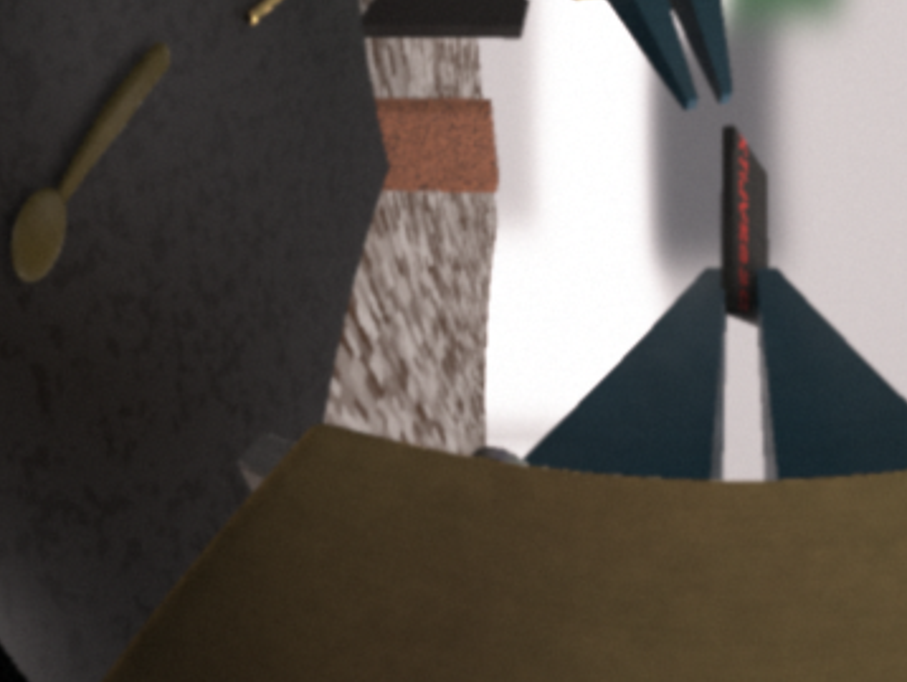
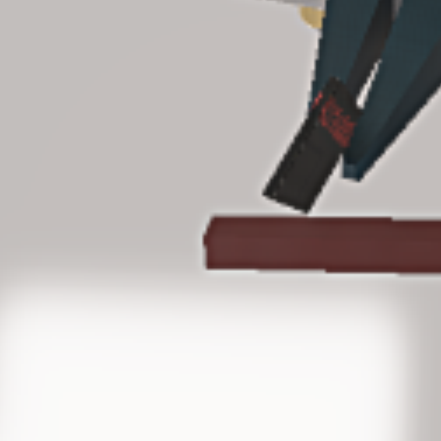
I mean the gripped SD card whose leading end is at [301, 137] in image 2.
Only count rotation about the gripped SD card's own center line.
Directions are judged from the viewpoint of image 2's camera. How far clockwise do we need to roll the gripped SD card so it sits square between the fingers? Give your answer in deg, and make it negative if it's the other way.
-16

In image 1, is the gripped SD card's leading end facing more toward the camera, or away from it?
Away

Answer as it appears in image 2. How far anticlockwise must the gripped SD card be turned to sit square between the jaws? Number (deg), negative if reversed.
+16
